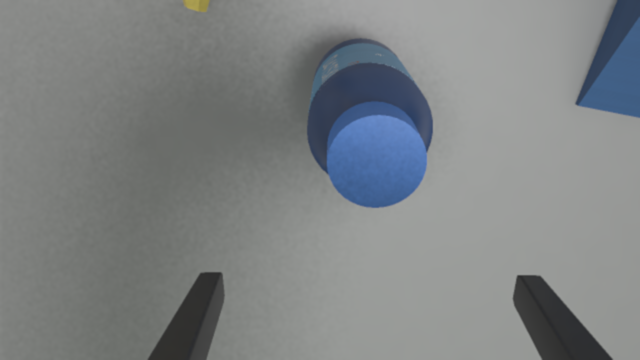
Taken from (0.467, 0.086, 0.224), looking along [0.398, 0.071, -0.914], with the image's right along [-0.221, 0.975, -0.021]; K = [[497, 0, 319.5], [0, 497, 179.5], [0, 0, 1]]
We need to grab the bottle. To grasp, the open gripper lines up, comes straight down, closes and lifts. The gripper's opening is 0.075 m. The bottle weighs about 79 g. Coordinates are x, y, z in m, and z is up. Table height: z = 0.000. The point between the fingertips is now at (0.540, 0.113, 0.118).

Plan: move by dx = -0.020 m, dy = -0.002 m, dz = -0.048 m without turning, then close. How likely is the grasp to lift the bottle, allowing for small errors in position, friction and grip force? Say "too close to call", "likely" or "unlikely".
too close to call
